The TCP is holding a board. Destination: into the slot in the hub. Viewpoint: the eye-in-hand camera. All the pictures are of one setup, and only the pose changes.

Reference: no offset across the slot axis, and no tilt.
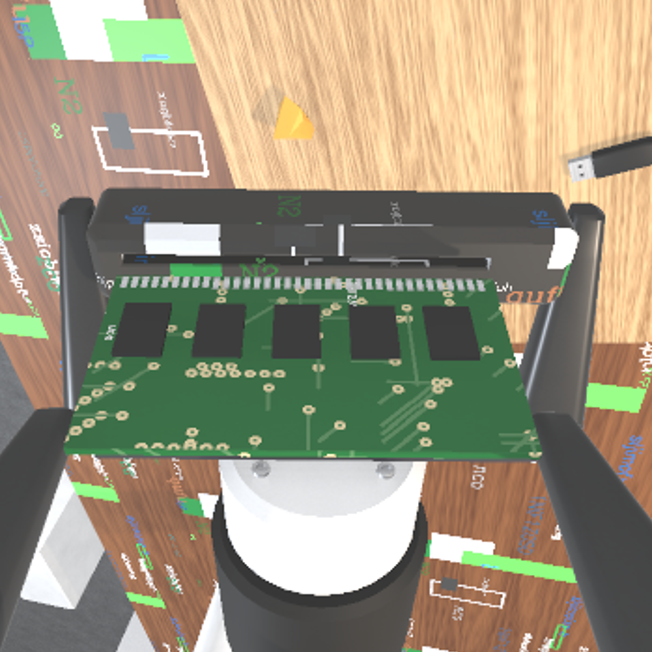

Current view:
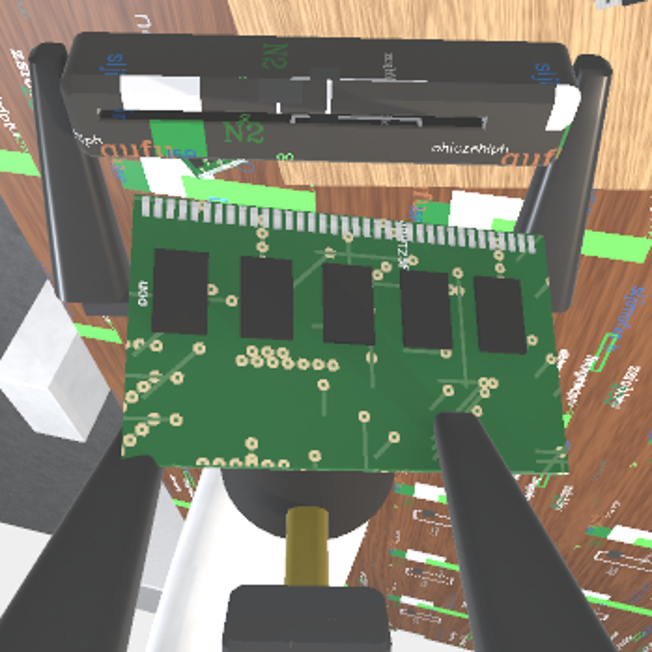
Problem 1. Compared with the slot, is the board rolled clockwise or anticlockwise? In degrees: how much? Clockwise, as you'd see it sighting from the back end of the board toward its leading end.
clockwise, 13°

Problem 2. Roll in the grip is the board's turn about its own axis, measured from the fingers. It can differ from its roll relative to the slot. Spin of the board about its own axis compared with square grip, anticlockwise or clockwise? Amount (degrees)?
clockwise, 13°

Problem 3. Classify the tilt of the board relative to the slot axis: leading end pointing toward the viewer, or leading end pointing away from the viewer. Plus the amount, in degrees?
toward, 17°

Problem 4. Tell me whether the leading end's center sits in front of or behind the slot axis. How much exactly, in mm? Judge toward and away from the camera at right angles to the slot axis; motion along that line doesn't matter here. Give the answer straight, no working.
0 mm

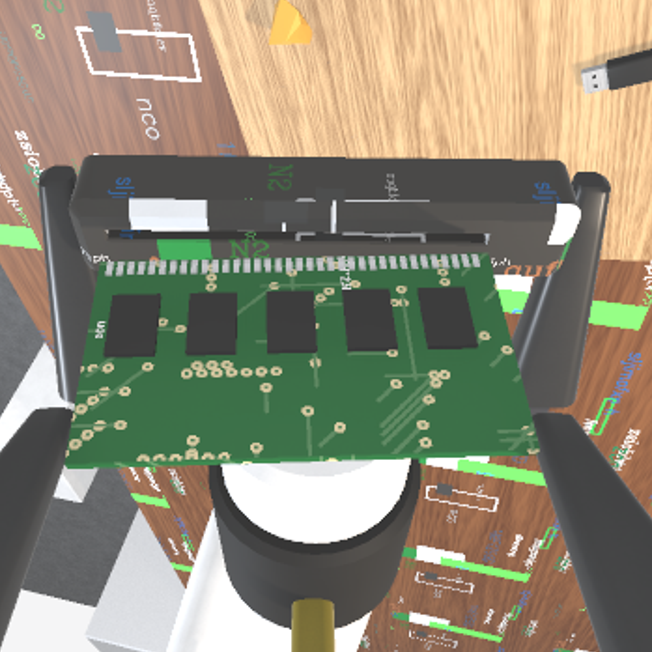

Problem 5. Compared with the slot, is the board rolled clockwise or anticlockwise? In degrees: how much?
0°

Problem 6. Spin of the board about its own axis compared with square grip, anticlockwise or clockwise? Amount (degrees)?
0°

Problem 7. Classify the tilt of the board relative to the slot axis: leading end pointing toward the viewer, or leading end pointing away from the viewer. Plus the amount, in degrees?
0°

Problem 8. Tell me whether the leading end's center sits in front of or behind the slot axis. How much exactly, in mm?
0 mm

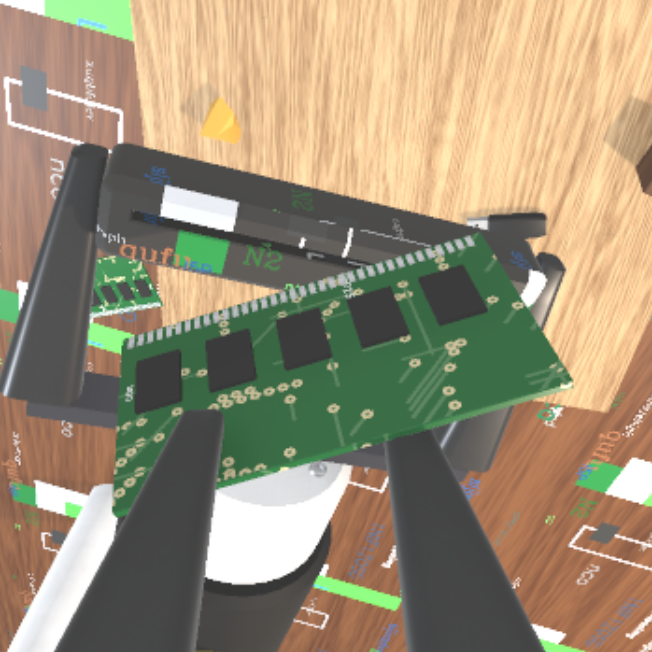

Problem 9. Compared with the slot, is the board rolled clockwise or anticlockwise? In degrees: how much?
anticlockwise, 30°

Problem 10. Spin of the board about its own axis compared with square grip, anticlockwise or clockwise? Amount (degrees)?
anticlockwise, 15°

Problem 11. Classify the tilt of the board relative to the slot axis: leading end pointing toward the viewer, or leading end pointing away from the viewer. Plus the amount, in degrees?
away, 2°

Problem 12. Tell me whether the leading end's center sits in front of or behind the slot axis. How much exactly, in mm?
in front, 1 mm

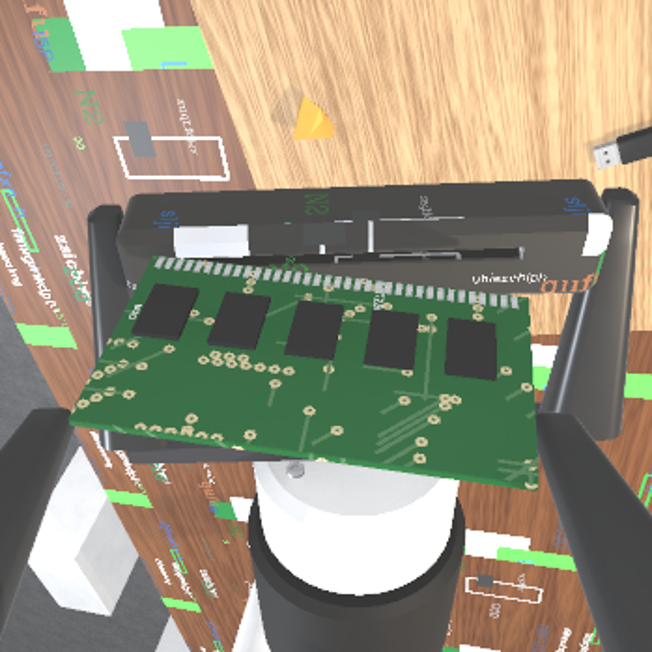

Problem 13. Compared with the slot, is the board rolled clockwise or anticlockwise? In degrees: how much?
clockwise, 3°

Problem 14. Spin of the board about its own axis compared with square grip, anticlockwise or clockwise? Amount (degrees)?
0°

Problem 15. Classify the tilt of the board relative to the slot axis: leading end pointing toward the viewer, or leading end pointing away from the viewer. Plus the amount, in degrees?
toward, 1°

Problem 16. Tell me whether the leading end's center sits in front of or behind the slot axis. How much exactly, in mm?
0 mm

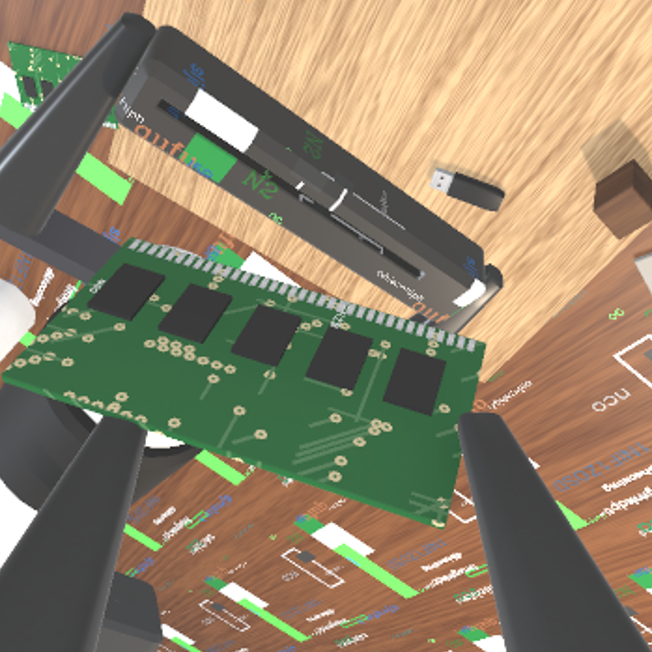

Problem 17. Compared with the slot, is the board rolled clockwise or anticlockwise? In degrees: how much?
anticlockwise, 31°

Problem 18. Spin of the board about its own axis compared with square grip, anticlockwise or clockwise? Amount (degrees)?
clockwise, 7°

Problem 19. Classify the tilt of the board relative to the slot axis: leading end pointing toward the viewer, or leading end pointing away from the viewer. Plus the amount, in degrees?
away, 9°

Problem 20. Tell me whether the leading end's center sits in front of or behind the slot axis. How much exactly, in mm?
in front, 6 mm

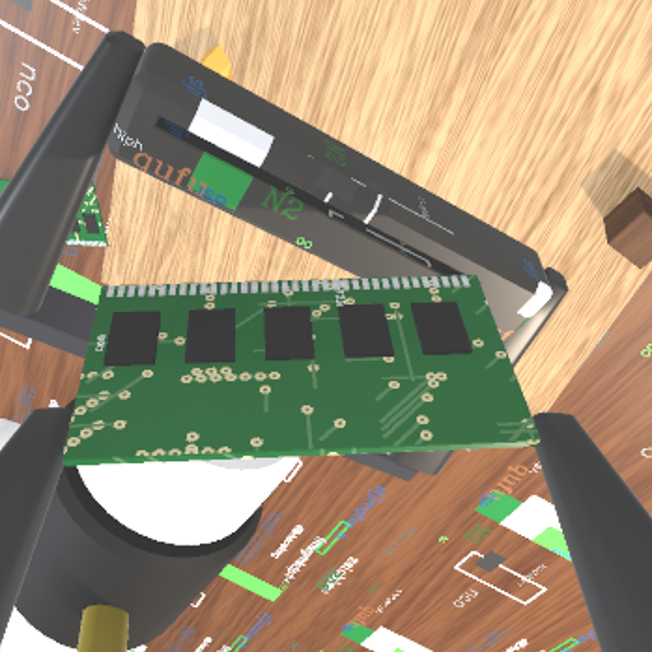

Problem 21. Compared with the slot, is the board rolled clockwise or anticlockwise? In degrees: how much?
anticlockwise, 29°

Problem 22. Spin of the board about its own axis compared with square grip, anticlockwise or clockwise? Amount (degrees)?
0°

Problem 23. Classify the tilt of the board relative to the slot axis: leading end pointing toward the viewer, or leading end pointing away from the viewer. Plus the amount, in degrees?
away, 1°

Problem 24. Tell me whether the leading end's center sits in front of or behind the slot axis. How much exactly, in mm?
behind, 9 mm

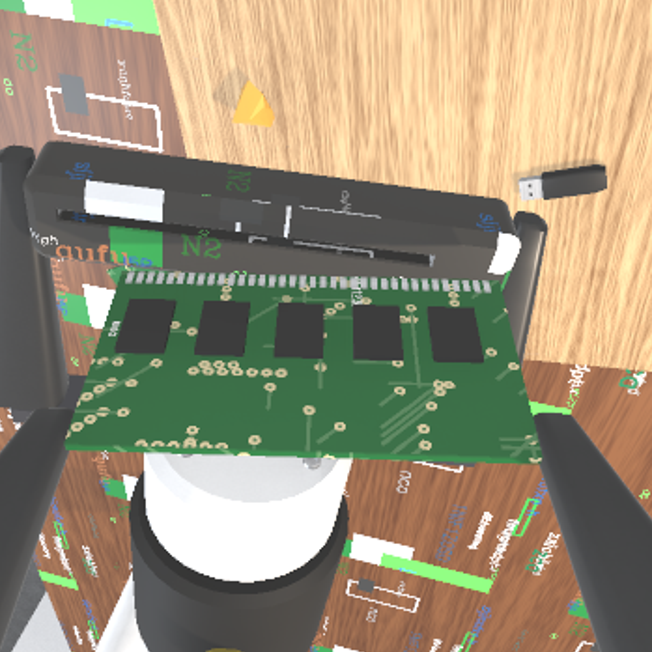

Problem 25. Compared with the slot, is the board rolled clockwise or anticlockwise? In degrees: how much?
anticlockwise, 7°

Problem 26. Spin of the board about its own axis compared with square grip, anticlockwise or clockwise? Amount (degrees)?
0°

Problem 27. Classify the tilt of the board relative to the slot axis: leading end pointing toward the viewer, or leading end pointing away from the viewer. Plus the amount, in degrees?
toward, 1°

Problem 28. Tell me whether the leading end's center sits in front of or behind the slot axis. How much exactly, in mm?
behind, 3 mm
